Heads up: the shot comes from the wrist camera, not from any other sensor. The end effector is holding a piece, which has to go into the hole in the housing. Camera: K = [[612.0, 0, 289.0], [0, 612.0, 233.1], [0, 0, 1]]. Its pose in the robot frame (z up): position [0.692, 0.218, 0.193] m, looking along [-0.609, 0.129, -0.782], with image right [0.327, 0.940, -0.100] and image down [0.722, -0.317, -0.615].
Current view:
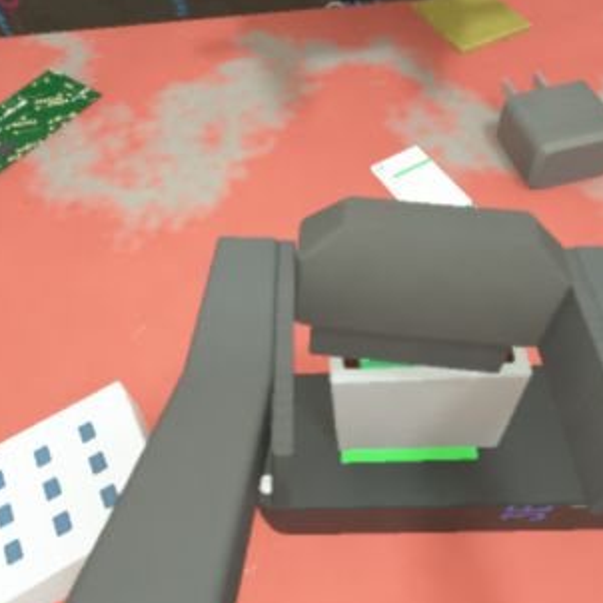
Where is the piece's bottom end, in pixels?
(402, 352)
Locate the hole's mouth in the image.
(426, 353)
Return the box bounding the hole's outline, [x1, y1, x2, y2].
[341, 336, 516, 369]
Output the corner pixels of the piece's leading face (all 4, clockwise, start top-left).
(310, 331), (495, 349), (499, 375), (307, 355)
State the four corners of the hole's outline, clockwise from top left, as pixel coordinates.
(341, 344), (510, 336), (516, 362), (343, 369)
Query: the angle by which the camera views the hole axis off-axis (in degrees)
27.6 degrees
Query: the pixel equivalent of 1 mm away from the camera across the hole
4.8
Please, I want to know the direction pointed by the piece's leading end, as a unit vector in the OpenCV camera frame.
[-0.02, 0.70, 0.71]
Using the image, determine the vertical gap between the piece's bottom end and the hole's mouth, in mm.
13 mm
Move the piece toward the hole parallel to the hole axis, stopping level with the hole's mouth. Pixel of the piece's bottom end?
(399, 385)
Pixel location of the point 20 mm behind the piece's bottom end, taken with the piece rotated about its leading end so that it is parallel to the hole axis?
(409, 287)
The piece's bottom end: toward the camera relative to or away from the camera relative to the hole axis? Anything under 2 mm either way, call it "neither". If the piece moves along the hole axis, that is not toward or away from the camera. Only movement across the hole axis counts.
toward
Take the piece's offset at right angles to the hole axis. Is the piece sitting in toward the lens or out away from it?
in
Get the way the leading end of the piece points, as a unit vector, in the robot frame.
[0.06, -0.15, -0.99]
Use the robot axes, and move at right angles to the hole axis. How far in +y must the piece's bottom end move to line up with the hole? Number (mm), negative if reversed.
8
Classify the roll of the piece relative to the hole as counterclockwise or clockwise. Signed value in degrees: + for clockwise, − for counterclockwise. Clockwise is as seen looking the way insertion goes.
5.4
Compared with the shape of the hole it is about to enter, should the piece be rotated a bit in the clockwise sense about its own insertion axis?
No
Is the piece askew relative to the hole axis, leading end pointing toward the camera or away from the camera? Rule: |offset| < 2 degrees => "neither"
toward
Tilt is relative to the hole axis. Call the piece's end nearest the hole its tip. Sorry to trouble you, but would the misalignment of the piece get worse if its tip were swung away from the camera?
No
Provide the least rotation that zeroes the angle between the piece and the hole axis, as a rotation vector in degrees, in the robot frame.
[9, 4, 0]
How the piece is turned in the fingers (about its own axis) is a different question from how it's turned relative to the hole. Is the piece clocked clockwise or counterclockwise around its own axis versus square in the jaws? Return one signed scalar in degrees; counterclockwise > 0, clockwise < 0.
-5.2
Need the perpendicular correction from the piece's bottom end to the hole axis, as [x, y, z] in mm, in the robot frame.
[-4.0, 7.5, 0.0]
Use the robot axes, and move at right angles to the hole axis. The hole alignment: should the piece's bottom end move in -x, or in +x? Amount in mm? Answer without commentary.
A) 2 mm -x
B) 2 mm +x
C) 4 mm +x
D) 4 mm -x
D
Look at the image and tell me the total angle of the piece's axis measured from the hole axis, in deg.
9.6 degrees
